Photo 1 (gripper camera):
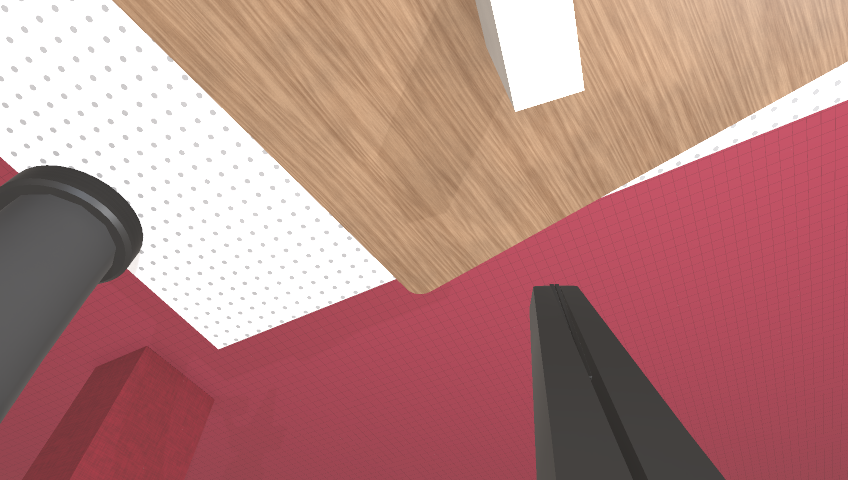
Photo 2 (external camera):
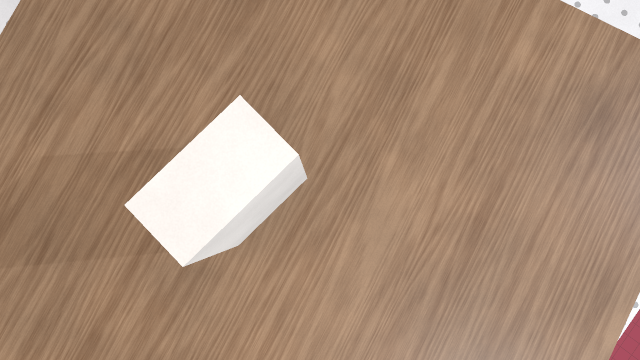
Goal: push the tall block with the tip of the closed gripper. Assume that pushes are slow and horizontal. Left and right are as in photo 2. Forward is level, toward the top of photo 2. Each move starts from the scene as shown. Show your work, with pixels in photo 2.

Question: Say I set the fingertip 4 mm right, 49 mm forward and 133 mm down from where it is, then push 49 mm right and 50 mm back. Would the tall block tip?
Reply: Center of mass: [239, 188]
Path: [147, 76] to [265, 198]
The push is 70 mm up, and the edge of the base is 15 mm past the center of mass.
Tipping takes table friction over about 0.2, and most tables have more.
Answer: Yes

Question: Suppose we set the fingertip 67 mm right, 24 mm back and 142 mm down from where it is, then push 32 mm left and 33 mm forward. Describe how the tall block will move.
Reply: Center of mass: [239, 188]
Path: [301, 256] to [225, 177]
The push is 60 mm up, and the edge of the base is 14 mm past the center of mass.
Tipping takes table friction over about 0.2, and most tables have more.
Answer: It starts to tip over.
